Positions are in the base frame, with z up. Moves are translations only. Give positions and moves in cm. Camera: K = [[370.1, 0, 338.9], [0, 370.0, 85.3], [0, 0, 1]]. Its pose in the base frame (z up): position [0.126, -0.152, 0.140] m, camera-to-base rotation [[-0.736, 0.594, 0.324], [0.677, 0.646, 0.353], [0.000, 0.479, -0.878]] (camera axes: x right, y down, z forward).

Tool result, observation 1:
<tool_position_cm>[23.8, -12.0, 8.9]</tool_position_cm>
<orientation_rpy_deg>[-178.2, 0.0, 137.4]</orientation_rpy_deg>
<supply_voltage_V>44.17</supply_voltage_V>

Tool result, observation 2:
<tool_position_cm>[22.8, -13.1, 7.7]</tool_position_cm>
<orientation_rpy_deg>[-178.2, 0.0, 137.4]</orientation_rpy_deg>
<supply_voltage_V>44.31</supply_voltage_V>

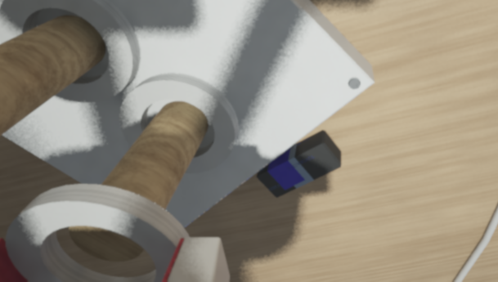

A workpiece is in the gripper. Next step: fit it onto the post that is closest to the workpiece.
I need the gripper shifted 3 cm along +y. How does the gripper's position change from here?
[0.0, 3.0, 0.0]

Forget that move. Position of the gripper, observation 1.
[23.8, -12.0, 8.9]
